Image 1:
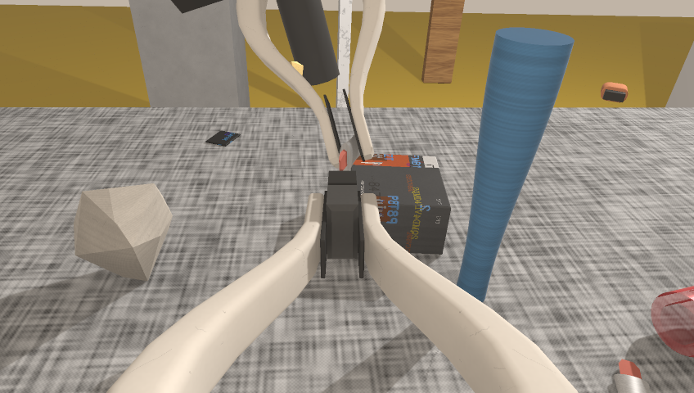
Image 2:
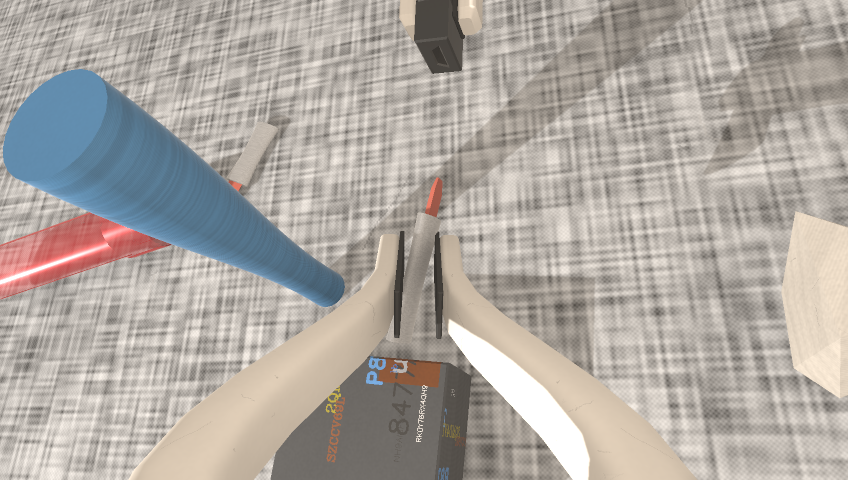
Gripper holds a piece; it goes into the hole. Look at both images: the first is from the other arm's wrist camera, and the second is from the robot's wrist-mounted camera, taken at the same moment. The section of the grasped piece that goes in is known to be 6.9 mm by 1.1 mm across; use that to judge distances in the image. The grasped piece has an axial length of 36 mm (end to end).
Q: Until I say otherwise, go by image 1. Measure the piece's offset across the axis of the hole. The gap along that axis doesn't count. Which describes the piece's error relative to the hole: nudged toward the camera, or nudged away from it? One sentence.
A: It's nudged away from the camera.
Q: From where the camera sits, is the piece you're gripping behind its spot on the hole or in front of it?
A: Behind
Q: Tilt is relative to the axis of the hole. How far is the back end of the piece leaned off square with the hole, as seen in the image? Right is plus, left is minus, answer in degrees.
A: 13°
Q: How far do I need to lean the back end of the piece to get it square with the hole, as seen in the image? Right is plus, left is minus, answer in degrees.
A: -13°
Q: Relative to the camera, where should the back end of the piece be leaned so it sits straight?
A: Toward the camera
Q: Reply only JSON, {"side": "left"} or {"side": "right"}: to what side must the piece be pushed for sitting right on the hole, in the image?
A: {"side": "right"}
